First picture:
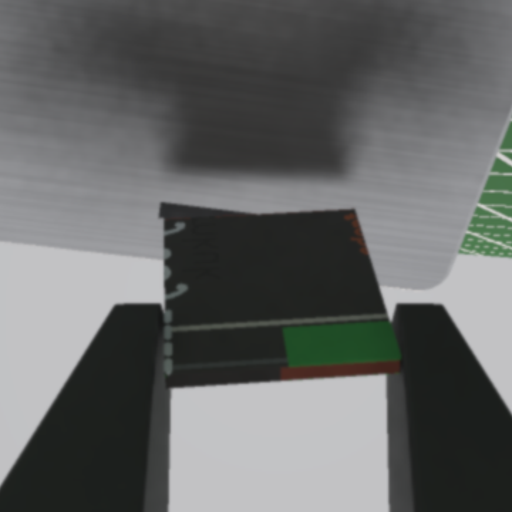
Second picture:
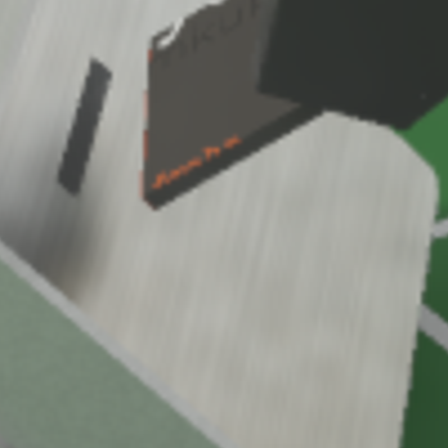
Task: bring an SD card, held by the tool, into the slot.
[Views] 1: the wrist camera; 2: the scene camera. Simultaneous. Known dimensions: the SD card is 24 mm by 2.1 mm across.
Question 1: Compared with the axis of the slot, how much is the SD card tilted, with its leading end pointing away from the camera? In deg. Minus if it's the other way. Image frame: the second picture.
-1

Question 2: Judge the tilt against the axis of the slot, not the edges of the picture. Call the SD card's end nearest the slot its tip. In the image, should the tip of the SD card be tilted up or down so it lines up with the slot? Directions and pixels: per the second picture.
down

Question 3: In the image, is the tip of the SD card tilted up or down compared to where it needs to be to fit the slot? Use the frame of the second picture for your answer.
up

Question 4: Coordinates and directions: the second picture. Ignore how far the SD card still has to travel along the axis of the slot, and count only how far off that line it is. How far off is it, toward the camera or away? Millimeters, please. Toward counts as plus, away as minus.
-1.0 mm

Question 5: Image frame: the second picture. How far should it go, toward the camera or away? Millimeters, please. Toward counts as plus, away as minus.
+1.0 mm

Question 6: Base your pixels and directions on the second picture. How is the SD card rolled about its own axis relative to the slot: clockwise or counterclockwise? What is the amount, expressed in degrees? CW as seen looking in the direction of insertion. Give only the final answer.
11° counterclockwise

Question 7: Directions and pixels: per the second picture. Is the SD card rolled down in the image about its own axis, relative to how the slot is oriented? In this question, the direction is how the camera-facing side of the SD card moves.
Yes
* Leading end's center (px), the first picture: (259, 220)
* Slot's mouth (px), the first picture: (253, 221)
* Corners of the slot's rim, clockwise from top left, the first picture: (160, 201), (346, 225), (341, 240), (158, 217)
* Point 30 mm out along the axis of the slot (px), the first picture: (257, 392)
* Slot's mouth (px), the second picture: (85, 125)
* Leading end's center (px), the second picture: (150, 124)
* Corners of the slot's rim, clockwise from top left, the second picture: (92, 55), (113, 73), (77, 199), (55, 181)
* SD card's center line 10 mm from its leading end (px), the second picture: (235, 74)
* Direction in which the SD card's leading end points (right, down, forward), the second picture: [-0.83, 0.49, 0.29]
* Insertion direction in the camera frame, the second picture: [-0.71, 0.63, 0.32]
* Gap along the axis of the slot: 4.7 mm
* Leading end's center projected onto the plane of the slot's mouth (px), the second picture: (116, 154)
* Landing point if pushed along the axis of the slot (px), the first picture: (259, 197)

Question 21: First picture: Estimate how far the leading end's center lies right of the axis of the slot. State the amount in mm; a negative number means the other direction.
0.9

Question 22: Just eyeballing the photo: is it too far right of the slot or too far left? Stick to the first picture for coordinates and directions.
It's too far right.

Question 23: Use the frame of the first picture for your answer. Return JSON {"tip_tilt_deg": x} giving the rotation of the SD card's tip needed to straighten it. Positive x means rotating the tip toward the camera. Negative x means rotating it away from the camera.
{"tip_tilt_deg": 10}
